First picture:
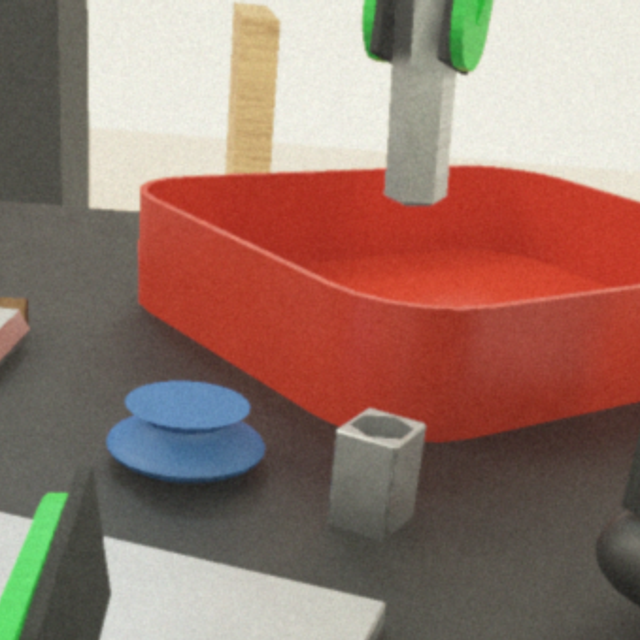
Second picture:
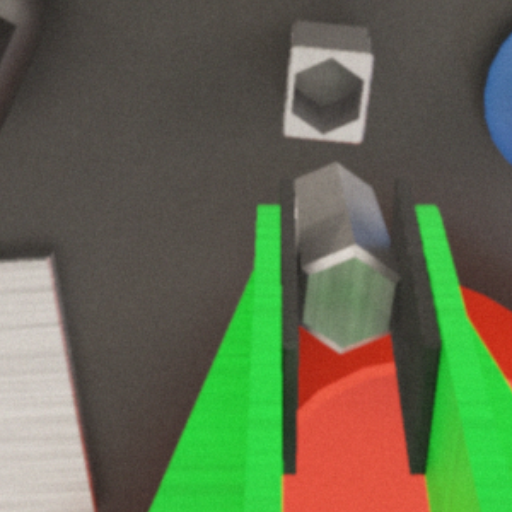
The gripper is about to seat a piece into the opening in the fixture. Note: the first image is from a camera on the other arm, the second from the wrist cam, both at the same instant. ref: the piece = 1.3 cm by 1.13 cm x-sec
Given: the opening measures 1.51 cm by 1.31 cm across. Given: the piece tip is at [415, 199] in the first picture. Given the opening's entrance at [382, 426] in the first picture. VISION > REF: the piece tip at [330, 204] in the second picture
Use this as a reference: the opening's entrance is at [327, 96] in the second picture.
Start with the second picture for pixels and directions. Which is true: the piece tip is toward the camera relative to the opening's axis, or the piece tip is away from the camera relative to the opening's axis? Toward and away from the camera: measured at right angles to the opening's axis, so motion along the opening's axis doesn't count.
Away

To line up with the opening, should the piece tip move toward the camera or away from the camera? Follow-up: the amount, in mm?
Toward, 2.0 mm

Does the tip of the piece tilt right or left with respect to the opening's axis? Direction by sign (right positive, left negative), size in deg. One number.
-2

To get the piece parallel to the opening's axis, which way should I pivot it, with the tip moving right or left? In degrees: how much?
Right, 2°

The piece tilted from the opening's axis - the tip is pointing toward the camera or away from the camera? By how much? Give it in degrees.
Away, 5°

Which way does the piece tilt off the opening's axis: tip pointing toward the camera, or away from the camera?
Away
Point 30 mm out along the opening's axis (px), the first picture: [398, 299]
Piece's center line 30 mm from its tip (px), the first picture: [425, 44]
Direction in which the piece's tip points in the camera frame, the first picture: [-0.03, 0.83, 0.56]
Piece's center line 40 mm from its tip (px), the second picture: [348, 302]
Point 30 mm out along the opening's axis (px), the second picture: [329, 145]
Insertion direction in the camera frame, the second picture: [0.04, -0.42, 0.91]
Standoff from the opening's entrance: 51.1 mm
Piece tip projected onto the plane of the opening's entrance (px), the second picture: [326, 107]
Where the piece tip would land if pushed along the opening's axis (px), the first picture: [385, 424]
